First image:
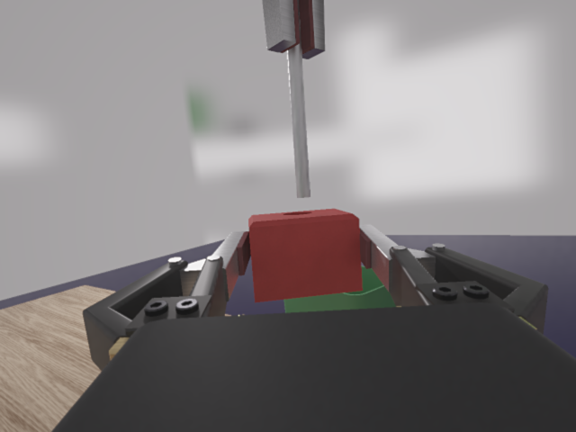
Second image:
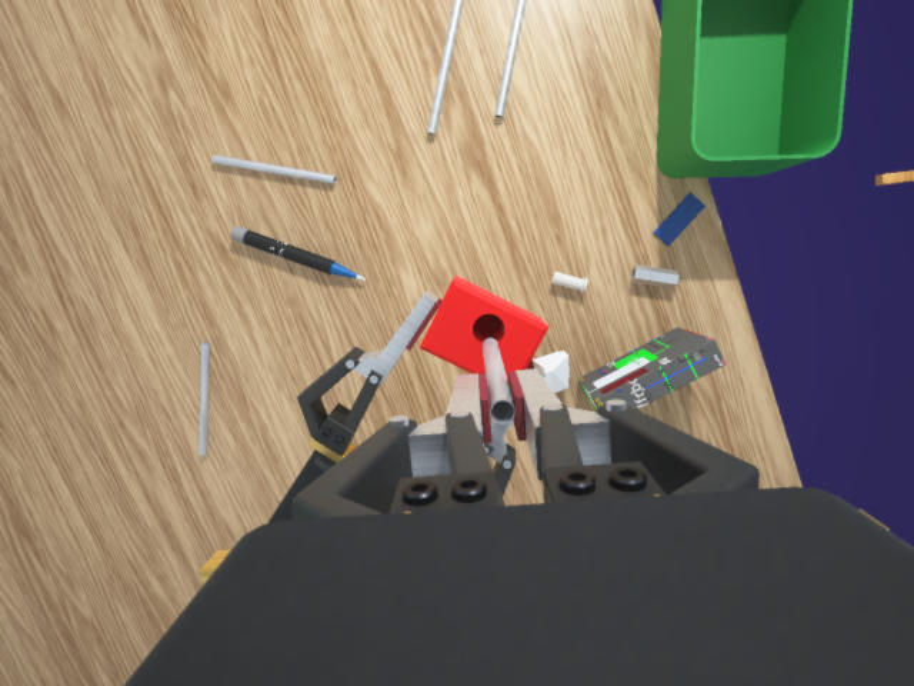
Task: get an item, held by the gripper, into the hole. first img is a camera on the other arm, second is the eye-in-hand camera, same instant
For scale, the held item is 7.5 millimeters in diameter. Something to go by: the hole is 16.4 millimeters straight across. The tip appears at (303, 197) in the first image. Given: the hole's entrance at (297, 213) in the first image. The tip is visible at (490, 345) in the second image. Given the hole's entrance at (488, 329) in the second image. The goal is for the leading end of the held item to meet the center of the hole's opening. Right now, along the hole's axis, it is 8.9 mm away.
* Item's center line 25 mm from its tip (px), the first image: (300, 150)
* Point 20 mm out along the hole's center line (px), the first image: (295, 177)
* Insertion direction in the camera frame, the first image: [0.07, 0.99, 0.11]
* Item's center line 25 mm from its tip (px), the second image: (492, 356)
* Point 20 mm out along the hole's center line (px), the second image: (490, 336)
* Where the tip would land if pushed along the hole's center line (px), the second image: (489, 342)
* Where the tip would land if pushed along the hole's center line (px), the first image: (304, 213)
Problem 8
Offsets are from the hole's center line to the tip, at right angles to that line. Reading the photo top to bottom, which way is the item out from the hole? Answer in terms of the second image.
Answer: Toward the bottom
